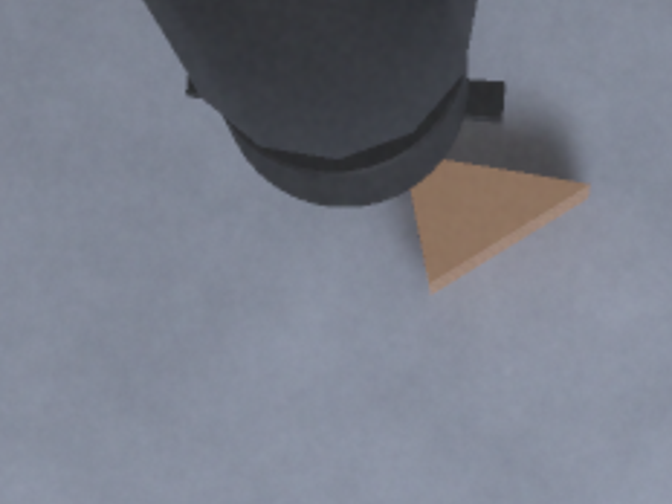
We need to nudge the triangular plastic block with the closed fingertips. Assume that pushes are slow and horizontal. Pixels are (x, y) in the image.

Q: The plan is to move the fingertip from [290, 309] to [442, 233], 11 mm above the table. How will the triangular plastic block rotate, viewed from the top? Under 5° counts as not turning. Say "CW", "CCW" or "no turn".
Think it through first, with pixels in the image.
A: In the image, it goes mostly right.
The center of mass is at [474, 213].
The push's line passes through the center of mass.
Pushing right, through the center of mass, slides it with almost no turn.
Answer: no turn
